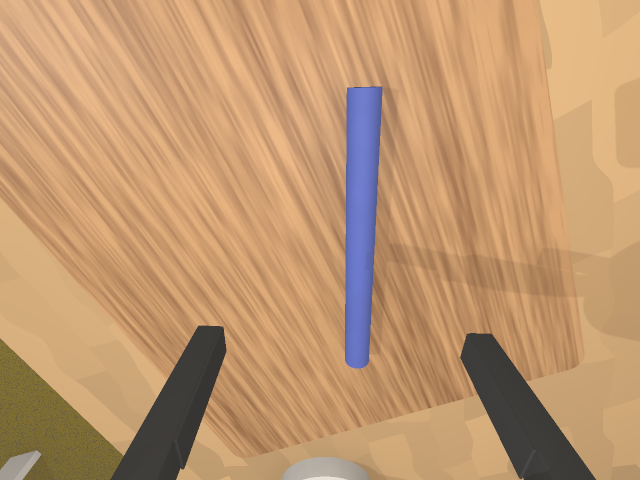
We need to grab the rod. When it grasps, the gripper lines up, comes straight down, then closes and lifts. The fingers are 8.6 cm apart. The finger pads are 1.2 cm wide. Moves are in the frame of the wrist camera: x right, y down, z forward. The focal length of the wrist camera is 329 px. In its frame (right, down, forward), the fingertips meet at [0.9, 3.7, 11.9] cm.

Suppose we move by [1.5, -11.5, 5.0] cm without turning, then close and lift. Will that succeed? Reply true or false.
true

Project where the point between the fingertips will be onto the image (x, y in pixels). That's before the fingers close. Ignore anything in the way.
[365, 88]

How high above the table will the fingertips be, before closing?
0.6 cm

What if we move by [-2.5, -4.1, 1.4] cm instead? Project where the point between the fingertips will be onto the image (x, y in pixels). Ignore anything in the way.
[279, 230]

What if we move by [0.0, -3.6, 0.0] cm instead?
[344, 243]

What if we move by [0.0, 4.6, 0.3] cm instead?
[343, 464]

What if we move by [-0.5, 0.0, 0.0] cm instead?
[331, 342]

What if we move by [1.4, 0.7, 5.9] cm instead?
[362, 320]

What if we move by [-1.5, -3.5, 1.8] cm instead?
[304, 244]

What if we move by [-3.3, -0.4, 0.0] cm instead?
[251, 331]

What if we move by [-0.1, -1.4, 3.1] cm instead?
[335, 290]
